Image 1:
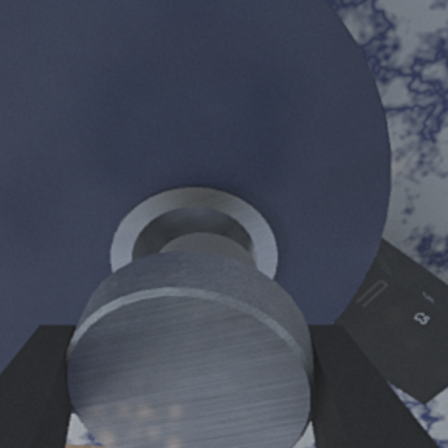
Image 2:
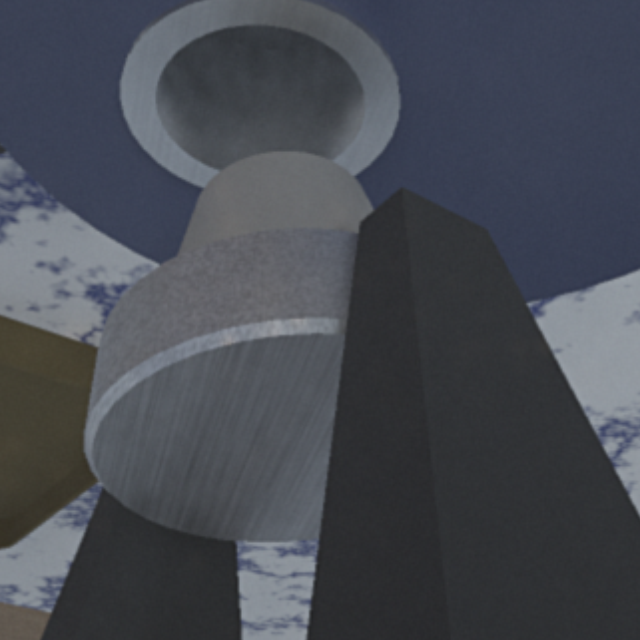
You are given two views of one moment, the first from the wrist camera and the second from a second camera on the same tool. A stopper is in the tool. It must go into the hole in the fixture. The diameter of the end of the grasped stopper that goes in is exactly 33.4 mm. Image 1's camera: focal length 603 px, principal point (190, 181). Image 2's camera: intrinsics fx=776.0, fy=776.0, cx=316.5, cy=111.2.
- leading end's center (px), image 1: (205, 279)
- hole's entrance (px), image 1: (194, 261)
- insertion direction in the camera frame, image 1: [0.00, -0.45, 0.89]
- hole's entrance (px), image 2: (260, 108)
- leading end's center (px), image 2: (282, 216)
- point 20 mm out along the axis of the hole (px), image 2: (253, 205)
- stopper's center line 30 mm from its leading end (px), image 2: (293, 397)
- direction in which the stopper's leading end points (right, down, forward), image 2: [-0.08, -0.62, 0.78]
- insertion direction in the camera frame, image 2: [0.00, -0.69, 0.73]
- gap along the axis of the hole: 17.2 mm
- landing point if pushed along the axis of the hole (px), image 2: (285, 134)
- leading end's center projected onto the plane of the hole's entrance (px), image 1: (204, 240)

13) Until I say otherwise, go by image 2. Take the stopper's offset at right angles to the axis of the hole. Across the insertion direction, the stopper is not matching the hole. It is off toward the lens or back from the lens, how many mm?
Back from the lens, 5.6 mm.

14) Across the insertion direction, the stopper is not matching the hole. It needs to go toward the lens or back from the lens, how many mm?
Toward the lens, 5.6 mm.

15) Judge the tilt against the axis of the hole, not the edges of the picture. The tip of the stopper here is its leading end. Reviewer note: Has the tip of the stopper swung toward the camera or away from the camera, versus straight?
The tip has swung 5° away from the camera.

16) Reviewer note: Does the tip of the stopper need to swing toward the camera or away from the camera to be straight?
The tip needs to swing 5° toward the camera.

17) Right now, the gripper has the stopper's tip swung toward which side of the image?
Left

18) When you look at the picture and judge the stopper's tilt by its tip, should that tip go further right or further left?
The tip should go further right.
